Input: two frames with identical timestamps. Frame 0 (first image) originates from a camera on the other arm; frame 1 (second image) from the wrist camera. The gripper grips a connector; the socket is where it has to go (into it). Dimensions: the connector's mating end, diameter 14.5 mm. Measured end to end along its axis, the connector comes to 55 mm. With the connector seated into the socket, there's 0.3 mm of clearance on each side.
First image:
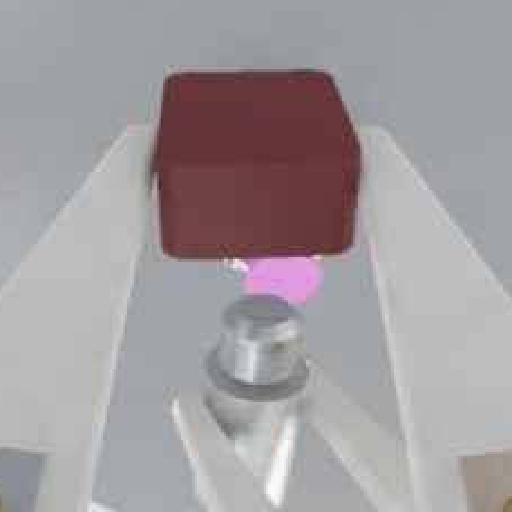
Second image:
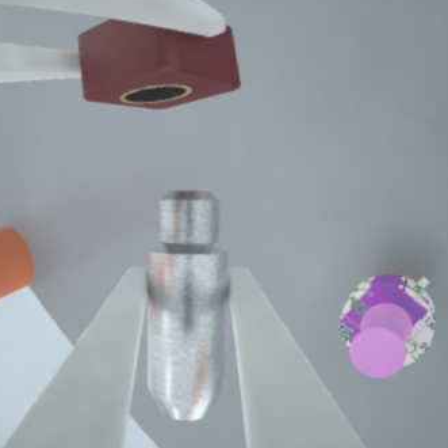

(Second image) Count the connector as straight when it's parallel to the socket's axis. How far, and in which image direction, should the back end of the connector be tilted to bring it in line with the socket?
8° to the right
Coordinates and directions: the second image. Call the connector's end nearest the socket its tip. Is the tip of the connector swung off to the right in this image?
Yes.
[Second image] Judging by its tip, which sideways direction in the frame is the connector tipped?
Right
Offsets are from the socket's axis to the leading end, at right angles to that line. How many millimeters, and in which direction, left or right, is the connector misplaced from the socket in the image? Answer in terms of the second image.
5.1 mm, right
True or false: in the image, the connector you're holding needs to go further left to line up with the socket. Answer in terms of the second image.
True
